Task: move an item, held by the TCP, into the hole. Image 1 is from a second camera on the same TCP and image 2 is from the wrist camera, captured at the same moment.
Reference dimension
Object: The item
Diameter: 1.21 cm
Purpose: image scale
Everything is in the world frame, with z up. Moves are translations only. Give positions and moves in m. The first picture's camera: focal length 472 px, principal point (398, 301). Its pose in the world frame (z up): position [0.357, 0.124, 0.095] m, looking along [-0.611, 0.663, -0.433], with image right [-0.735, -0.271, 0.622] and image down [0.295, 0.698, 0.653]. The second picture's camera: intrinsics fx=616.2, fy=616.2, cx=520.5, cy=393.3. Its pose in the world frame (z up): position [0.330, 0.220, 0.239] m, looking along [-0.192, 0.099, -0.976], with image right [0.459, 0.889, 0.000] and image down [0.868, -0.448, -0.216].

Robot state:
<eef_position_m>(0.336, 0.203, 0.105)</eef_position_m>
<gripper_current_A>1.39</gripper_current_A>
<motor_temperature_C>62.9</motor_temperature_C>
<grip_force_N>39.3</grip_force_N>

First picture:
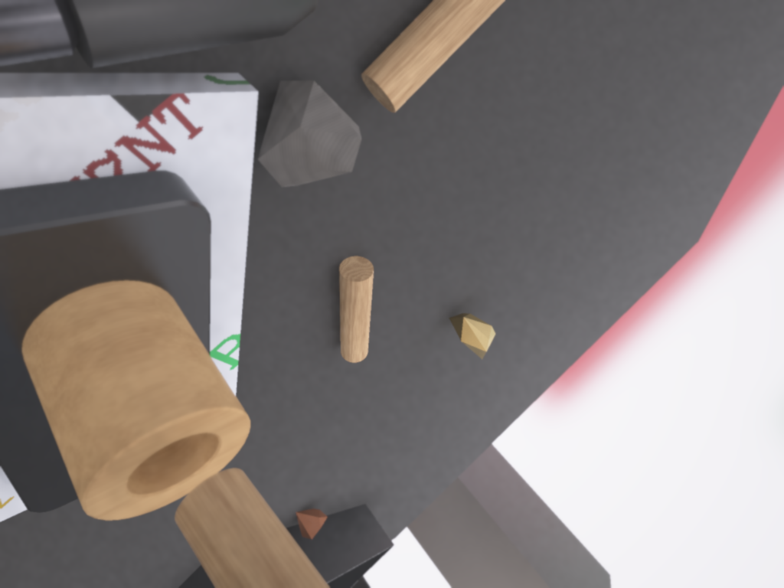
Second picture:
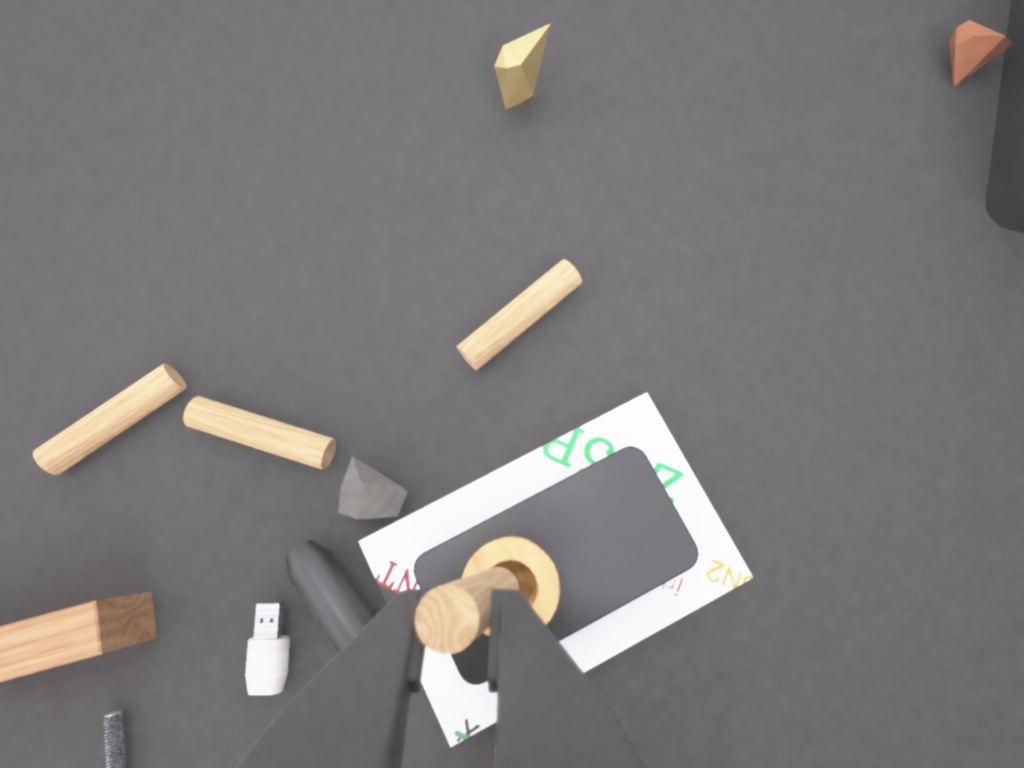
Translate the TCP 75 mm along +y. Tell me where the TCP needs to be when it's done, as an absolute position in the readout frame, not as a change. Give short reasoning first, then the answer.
Now at (0.336, 0.203, 0.105)
Move by (0.000, 0.075, 0.000)
x: 0.336 + 0.000 = 0.336
y: 0.203 + 0.075 = 0.278
z: 0.105 + 0.000 = 0.105
So: (0.336, 0.278, 0.105)

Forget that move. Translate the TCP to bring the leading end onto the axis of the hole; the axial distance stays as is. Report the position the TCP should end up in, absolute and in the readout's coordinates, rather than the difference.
(0.338, 0.206, 0.105)
